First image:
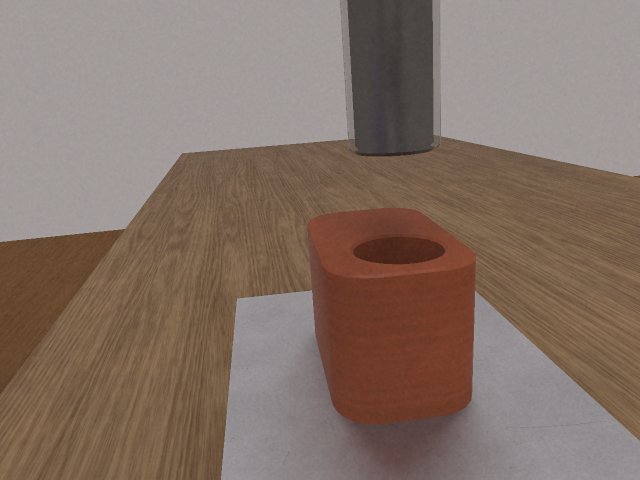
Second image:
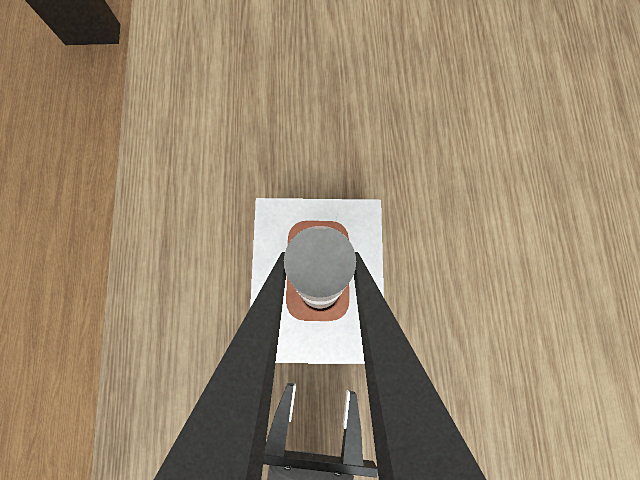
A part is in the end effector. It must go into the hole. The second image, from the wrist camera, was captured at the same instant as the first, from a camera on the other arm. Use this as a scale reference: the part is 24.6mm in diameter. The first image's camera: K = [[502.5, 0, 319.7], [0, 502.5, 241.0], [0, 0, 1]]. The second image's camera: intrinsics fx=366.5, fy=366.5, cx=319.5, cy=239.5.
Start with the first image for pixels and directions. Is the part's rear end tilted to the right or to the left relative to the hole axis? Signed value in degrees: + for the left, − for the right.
1

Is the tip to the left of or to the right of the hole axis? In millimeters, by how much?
left, 0.6 mm

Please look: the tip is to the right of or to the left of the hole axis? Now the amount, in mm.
left, 0.6 mm

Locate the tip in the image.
x=394, y=150

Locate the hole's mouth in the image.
x=398, y=247

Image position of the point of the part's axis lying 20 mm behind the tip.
x=391, y=72

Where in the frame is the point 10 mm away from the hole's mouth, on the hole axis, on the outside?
x=397, y=214

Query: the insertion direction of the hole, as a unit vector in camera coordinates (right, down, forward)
[0.06, 0.95, 0.30]

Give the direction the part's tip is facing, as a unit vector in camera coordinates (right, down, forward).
[0.08, 0.95, 0.30]

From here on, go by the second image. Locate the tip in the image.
x=319, y=287

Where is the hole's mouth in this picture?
x=320, y=290

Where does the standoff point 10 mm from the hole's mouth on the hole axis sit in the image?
x=320, y=289

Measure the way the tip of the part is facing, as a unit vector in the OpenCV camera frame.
[0.00, 0.22, 0.98]

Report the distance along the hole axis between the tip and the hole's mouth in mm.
27.9 mm

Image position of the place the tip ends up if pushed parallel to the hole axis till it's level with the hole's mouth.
x=319, y=291

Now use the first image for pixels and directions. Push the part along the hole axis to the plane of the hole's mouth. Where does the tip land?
x=396, y=248
